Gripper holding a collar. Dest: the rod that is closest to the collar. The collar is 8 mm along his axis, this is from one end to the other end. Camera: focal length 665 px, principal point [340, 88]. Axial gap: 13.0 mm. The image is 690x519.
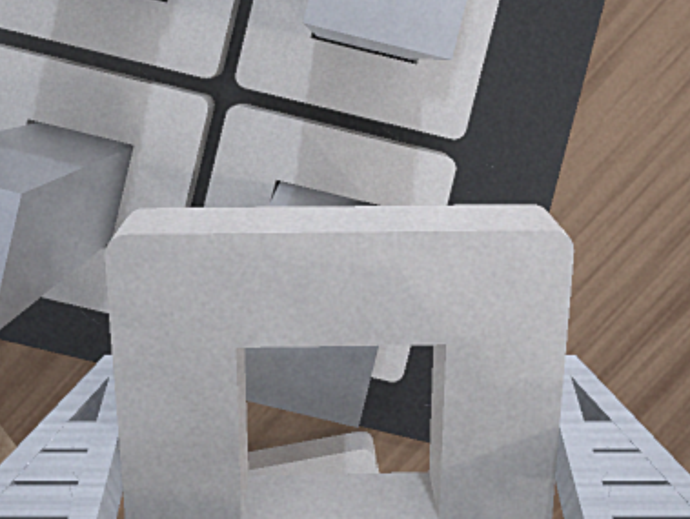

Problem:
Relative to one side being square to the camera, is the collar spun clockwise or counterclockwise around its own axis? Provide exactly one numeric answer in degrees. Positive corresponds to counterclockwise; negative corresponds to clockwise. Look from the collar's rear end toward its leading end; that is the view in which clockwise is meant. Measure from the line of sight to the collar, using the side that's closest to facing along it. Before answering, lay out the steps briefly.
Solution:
Across its leading end, its midline runs from [136, 398] to [538, 390]
Square to the camera, that would run from [137, 405] to [538, 383]
So it's rolled about 2° clockwise
Final answer: -2

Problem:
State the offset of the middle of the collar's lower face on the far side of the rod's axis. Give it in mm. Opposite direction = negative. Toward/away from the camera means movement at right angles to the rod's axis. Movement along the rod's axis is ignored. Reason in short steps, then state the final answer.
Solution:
Leading end at [339, 394], rod at [303, 338]
Gap along the axis ≈ 13.0 mm
Pushed straight on, it lands at [339, 353]
Its miss has a component of 12.0 px farther from the camera
Scale that way ≈ 6.19 px/mm
Offset = 12.0 / 6.19 = 1.9 mm
Final answer: +1.9

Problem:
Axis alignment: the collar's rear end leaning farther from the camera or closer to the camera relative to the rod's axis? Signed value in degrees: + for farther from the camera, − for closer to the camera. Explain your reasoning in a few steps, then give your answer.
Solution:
If it were straight, the collar would be seen about 27° from end-on
It's seen about 37° from end-on
Its rear end leans 37 - 27 = 10° farther from the camera, so its leading end points closer to the camera
Final answer: +10

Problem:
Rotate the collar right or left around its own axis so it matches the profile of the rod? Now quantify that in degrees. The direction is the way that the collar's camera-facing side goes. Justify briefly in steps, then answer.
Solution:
Across its leading end, its midline runs from [136, 398] to [538, 390]
Matched to the rod, that would run from [139, 354] to [529, 432]
So it's rolled about 14° left
Final answer: Right, 14°

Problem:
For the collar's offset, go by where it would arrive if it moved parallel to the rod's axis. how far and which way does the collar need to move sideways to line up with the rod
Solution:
5.9 mm left

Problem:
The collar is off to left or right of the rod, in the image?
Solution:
Right

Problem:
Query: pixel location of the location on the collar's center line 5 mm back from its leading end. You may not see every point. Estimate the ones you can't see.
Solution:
[340, 419]

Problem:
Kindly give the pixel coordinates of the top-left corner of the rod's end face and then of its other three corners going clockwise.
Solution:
[247, 248], [394, 284], [358, 427], [212, 392]

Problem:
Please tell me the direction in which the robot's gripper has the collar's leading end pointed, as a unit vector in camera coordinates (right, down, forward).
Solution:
[-0.03, -0.21, 0.98]

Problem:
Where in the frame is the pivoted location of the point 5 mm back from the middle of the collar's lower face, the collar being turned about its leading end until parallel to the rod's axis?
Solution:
[339, 413]
